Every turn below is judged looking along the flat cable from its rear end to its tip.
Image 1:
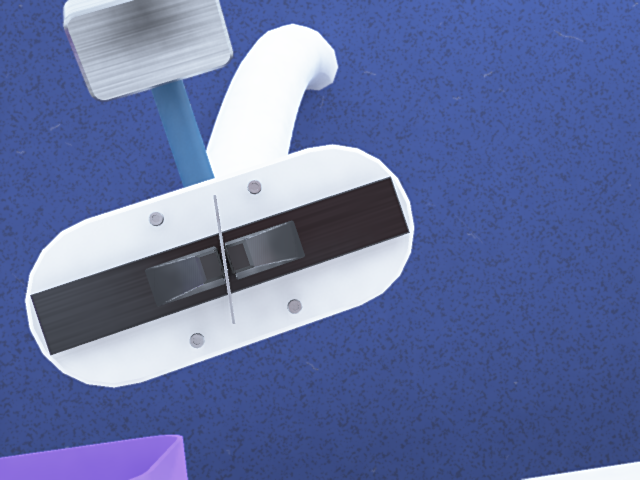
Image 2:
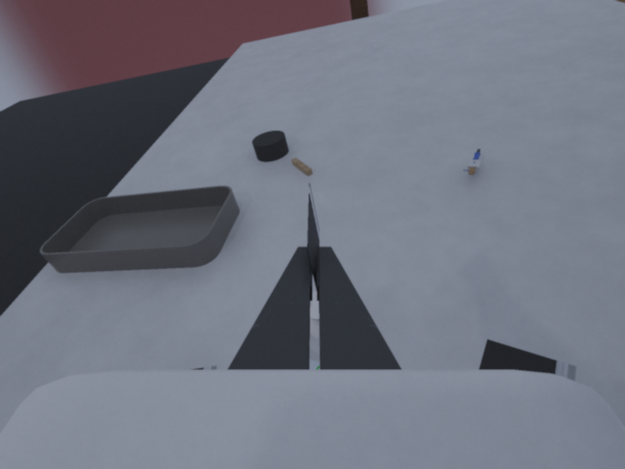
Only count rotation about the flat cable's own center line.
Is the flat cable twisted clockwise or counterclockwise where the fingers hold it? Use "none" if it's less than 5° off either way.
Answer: Counterclockwise
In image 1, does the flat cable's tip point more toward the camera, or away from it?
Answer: Toward
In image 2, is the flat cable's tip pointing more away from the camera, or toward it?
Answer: Away
